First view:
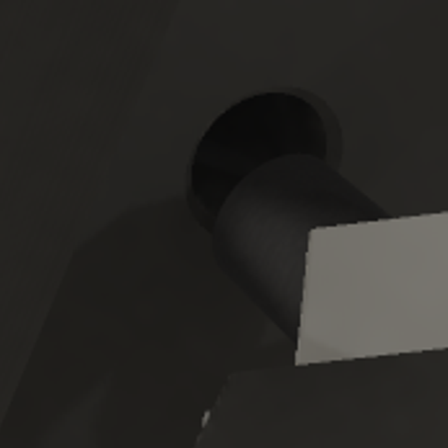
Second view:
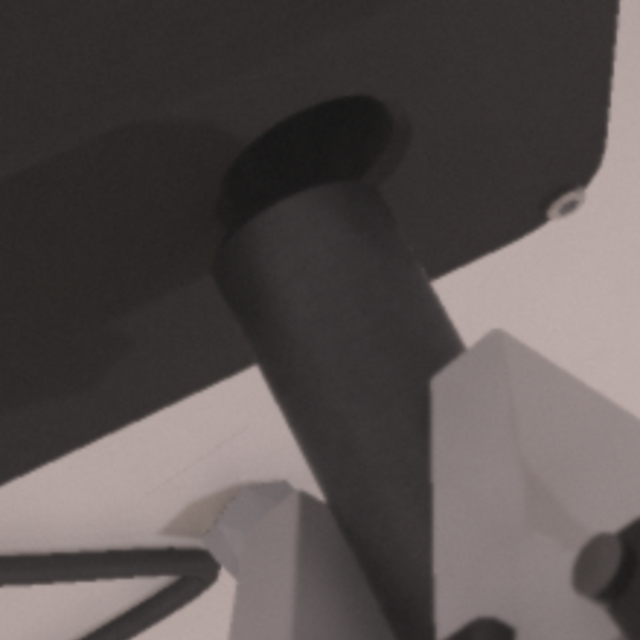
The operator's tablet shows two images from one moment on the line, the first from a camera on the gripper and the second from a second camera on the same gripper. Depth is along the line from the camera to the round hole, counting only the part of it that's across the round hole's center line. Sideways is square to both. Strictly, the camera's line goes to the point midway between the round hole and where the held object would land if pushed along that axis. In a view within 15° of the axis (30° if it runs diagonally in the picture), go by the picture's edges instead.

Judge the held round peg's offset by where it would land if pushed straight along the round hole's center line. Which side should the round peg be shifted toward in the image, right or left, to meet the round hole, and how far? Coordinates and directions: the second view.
Right, 4.6 mm

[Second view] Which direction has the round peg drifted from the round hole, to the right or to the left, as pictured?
It has drifted to the left.

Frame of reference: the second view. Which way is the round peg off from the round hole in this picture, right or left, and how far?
Left, 4.6 mm

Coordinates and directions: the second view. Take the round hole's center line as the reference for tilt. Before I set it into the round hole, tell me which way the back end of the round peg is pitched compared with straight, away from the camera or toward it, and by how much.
Away from the camera by 6°
